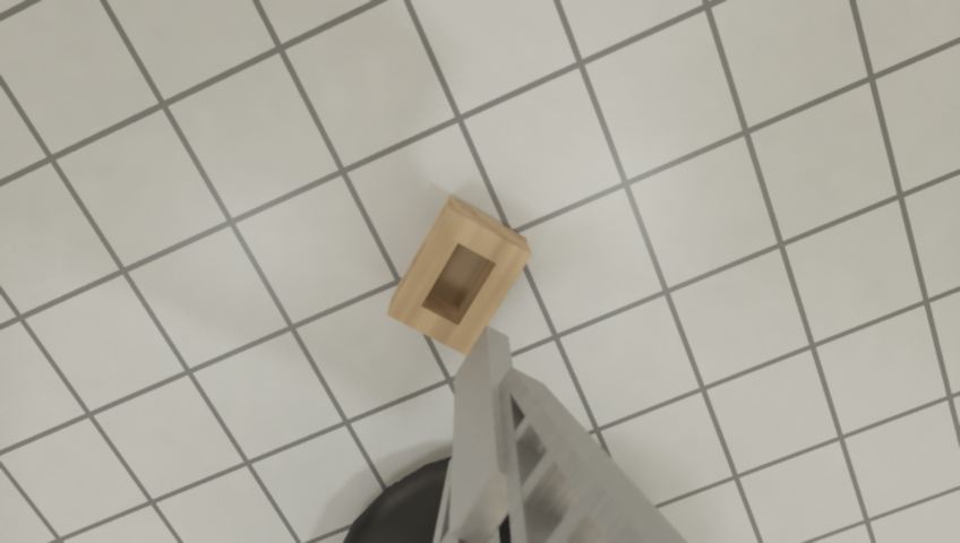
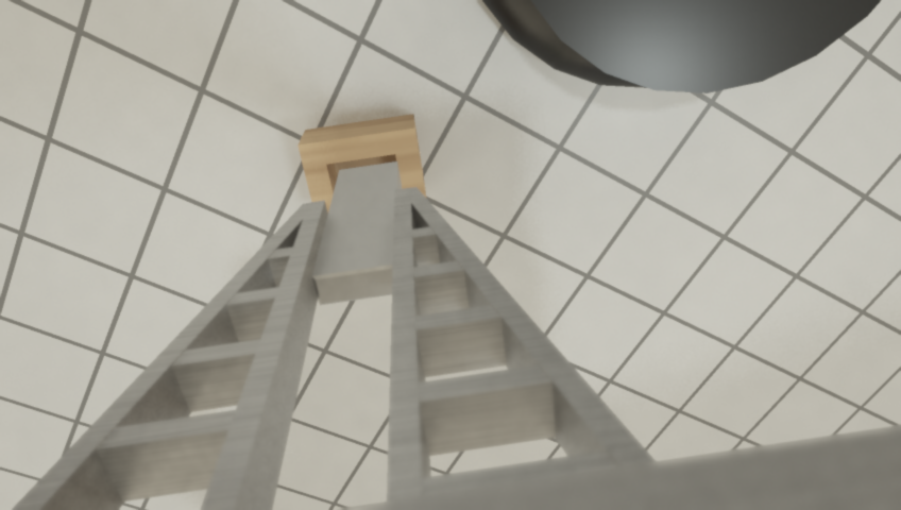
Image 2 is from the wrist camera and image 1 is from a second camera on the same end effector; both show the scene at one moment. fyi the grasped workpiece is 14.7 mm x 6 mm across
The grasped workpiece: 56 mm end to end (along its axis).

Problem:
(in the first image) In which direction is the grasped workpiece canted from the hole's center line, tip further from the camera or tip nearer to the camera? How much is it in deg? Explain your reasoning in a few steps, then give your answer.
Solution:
If it were straight, the grasped workpiece would be seen about 25° from end-on
It's seen about 25° from end-on
Its rear end leans 25 - 25 = 0°
So: 0°
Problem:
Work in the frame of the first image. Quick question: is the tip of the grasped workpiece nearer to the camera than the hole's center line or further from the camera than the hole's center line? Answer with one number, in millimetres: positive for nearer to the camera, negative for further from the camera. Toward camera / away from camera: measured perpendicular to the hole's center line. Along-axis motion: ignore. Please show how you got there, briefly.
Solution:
The first image: tip at [481, 355], hole at [458, 285]
The second image: tip at [370, 176], hole at [364, 177]
Let g be the gap along the axis, d the offset away from the first image's camera, and s the offset to the right in the first image
s ≈ 5.5 mm
In the first image it looks 16.3 mm out along the axis: 0.33 g + 0.94 d - 0.04 s = 16.3
In the second image it looks -0.6 mm out along the axis: 0.34 g - 0.71 d - 0.61 s = -0.6
Solving: g = 25.9 mm, d = 8.5 mm
So: -8.5
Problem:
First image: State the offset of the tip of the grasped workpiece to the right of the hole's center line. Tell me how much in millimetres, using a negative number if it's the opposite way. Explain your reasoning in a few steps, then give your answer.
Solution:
Tip at [481, 355], hole at [458, 285]
Gap along the axis ≈ 25.6 mm
Pushed straight in, it lands at [479, 314]
Its miss has a component of 20.4 px to the right
Scale that way ≈ 3.72 px/mm
Offset = 20.4 / 3.72 = 5.5 mm
So: 5.5
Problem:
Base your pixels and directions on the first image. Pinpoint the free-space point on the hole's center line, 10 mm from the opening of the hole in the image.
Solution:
[457, 298]
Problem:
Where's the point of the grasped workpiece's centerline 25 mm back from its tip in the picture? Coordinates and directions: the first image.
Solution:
[484, 408]
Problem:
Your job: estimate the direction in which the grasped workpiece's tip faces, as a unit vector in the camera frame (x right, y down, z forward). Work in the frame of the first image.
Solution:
[-0.02, -0.31, 0.95]
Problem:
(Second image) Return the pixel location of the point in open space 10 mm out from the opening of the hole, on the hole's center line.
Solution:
[362, 189]
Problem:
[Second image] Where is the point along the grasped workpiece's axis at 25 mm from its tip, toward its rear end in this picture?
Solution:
[366, 215]
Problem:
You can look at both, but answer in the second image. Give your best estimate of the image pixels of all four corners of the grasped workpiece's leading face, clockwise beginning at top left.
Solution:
[341, 170], [395, 163], [399, 181], [345, 189]
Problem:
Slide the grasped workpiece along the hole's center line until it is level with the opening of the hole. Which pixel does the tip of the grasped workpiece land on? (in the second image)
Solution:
[374, 146]
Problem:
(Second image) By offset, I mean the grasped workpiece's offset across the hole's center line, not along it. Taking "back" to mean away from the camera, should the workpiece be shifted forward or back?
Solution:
back
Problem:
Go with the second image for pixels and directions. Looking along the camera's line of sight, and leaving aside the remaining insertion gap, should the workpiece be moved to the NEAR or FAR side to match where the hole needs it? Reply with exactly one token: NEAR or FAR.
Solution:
FAR
